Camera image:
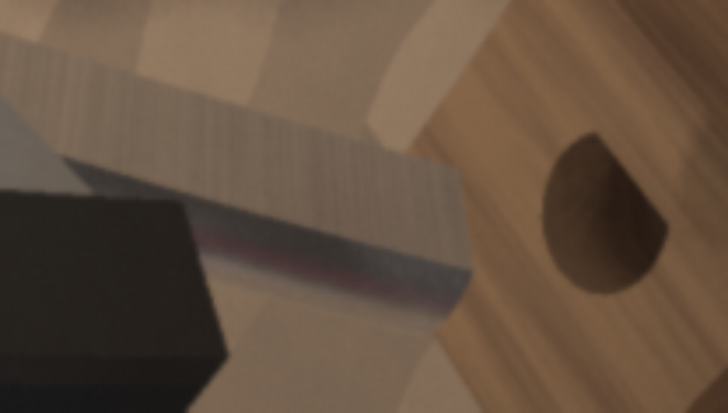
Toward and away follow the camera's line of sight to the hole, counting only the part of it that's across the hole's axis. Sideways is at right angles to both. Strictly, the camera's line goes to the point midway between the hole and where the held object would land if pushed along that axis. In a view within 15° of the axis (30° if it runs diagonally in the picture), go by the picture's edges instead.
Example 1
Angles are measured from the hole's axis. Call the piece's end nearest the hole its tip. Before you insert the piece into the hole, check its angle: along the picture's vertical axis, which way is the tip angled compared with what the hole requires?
Down
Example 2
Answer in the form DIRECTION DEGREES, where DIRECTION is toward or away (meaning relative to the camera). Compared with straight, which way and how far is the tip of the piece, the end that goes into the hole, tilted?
toward 20
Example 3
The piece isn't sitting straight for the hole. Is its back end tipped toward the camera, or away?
Away
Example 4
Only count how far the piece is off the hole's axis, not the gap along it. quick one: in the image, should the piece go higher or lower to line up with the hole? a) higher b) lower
a
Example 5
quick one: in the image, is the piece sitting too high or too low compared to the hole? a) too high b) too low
b
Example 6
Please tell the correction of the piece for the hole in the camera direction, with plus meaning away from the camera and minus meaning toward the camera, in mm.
-0.9 mm
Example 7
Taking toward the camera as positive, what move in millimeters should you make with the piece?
0.9 mm
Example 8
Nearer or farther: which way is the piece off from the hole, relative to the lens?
Farther
